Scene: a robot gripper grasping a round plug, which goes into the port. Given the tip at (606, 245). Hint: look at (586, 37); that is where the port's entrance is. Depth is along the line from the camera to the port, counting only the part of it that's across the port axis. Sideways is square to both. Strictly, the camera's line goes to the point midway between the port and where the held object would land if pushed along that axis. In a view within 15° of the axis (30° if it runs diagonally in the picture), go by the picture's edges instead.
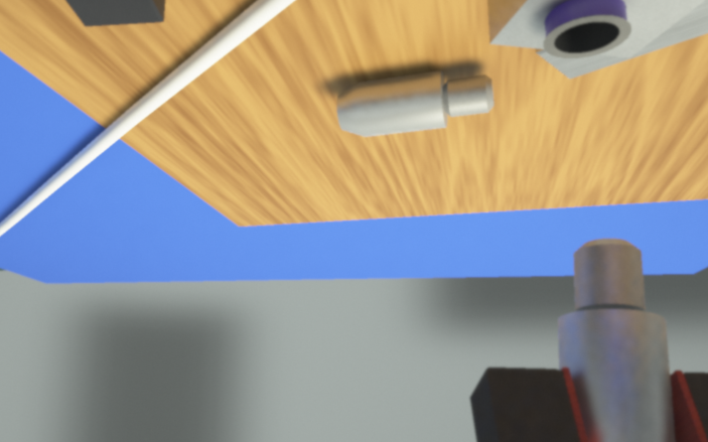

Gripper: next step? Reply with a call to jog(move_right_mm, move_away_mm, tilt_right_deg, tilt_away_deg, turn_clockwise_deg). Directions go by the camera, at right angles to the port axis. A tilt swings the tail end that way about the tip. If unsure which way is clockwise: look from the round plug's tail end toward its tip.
jog(-0.2, 0.7, 2, 6, 0)
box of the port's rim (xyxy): [554, 21, 619, 53]
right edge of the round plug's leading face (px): (630, 244)
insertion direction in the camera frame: [0.03, -0.97, 0.23]
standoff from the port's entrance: 42 mm
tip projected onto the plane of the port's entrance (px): (587, 35)
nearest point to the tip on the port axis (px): (605, 246)
